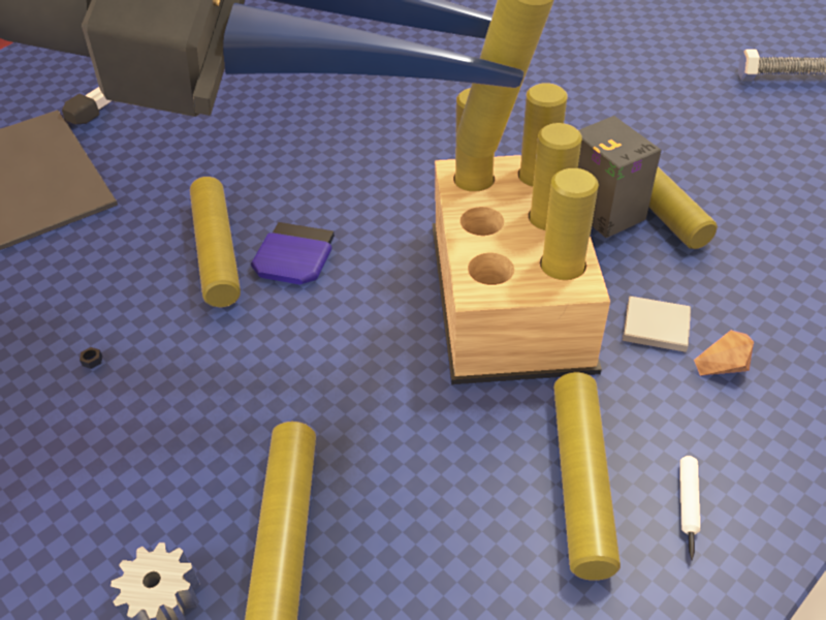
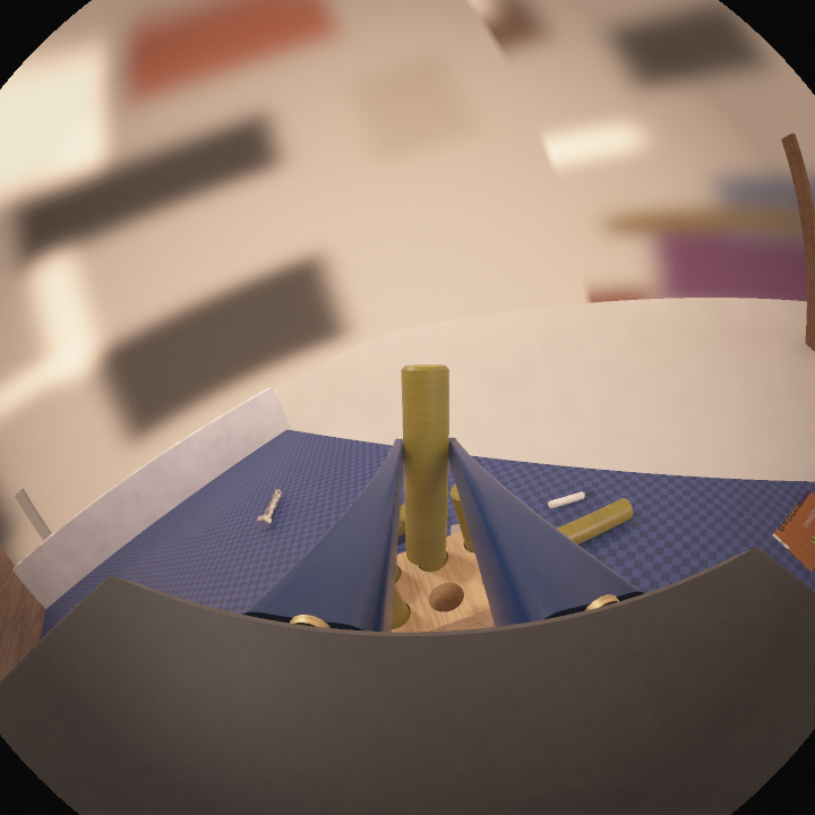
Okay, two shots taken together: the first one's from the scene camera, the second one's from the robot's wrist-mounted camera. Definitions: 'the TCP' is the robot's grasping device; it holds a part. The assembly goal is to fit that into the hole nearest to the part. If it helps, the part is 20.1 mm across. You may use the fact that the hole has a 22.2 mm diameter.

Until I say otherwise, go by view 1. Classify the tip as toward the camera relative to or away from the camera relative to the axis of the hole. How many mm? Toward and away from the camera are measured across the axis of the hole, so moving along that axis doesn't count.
Away, 0.6 mm
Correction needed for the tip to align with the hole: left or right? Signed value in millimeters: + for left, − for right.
-4.1
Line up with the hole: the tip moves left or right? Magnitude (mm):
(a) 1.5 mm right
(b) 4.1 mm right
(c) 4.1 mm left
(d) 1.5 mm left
b
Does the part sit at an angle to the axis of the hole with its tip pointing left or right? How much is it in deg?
Left, 11.0°
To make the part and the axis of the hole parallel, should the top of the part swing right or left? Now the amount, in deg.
Left, 11.0°
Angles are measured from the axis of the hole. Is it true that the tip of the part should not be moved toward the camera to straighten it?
No
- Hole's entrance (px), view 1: [482, 221]
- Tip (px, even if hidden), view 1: [476, 142]
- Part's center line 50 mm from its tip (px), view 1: [502, 67]
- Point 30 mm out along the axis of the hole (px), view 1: [484, 173]
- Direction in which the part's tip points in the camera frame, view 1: [-0.14, 0.43, 0.89]
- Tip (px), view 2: [426, 556]
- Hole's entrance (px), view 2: [446, 596]
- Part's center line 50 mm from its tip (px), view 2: [426, 466]
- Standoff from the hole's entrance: 47.1 mm
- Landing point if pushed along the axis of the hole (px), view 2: [446, 602]
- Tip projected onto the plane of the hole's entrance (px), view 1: [473, 220]
